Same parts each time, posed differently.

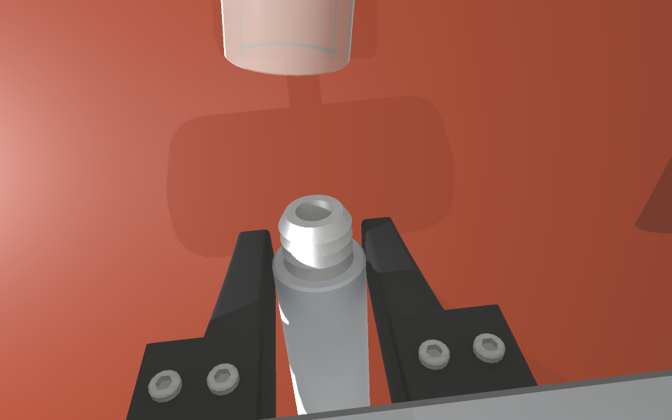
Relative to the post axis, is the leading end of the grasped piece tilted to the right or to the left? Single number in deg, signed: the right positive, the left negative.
-7
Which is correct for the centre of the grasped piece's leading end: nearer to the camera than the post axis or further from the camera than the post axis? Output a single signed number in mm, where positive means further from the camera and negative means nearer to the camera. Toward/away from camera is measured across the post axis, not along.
2

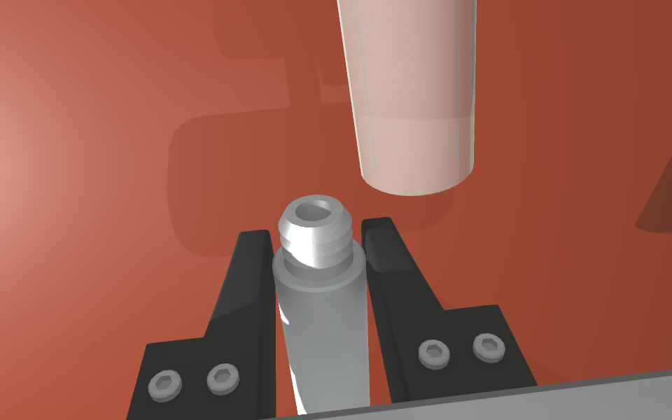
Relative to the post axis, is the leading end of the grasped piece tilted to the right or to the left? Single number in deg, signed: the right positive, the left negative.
5
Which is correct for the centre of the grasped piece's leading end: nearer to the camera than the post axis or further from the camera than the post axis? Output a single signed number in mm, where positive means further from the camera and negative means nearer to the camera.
1

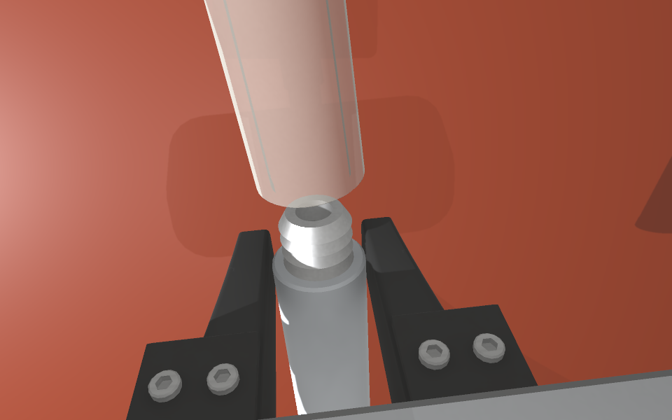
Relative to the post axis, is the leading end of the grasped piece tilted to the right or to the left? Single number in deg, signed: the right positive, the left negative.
4
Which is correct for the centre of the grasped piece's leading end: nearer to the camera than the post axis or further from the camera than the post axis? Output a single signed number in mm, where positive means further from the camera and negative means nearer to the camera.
0

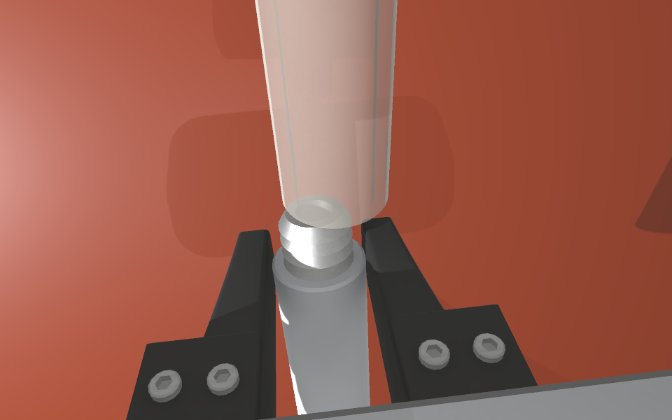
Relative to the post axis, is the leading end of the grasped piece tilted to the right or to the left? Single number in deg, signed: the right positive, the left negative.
-1
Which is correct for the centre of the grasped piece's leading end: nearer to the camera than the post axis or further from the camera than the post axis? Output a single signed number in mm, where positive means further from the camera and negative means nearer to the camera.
1

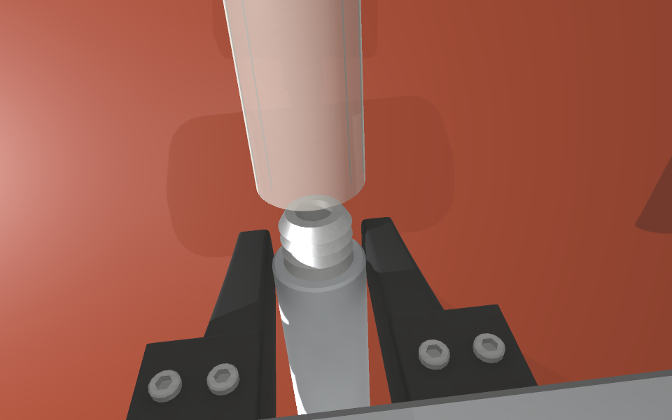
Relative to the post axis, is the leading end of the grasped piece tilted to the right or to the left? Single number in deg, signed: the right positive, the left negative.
0
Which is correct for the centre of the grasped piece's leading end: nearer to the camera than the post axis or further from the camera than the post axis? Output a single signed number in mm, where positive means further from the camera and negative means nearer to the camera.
0
